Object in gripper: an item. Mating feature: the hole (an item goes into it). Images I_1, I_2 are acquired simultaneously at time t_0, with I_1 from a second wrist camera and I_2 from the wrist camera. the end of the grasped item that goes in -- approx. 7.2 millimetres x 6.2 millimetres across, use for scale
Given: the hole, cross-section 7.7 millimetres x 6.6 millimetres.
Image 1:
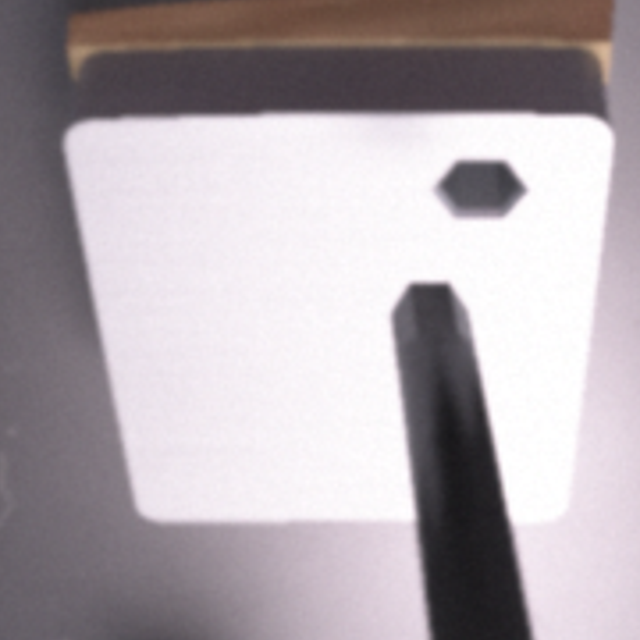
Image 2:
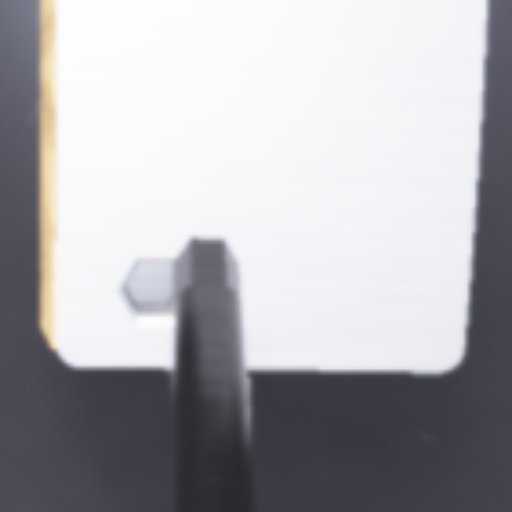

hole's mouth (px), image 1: [480, 189]
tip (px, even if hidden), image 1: [428, 309]
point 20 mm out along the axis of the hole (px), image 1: [486, 358]
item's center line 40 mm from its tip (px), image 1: [472, 585]
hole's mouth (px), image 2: [156, 291]
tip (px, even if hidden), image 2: [206, 260]
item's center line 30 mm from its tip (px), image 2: [211, 428]
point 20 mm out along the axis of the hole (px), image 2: [169, 335]
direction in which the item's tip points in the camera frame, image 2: [0.06, -0.68, 0.73]
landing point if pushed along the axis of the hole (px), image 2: [198, 243]
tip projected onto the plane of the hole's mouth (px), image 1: [427, 233]
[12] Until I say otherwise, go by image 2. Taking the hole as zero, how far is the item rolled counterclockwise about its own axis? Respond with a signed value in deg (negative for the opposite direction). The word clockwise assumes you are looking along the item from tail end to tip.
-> 0
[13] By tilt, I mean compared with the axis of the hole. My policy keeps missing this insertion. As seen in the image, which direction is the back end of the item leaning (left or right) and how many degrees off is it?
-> Left, 4 degrees
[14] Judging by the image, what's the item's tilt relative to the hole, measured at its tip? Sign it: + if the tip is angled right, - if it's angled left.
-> 4°
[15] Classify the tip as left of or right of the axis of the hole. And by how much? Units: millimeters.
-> right, 4.6 mm
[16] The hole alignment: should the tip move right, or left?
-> left
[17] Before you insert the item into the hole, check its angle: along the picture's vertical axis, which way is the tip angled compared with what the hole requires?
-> Up
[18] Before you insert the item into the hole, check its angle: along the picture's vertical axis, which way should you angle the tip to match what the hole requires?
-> Down
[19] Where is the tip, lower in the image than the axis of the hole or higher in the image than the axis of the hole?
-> higher
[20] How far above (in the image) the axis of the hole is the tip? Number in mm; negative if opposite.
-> +5.7
